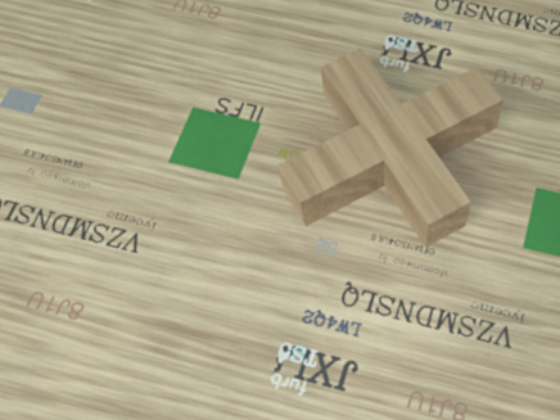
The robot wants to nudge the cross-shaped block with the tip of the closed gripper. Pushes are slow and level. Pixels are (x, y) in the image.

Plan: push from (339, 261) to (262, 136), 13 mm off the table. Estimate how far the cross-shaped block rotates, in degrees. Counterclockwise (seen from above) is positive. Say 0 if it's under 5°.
-41
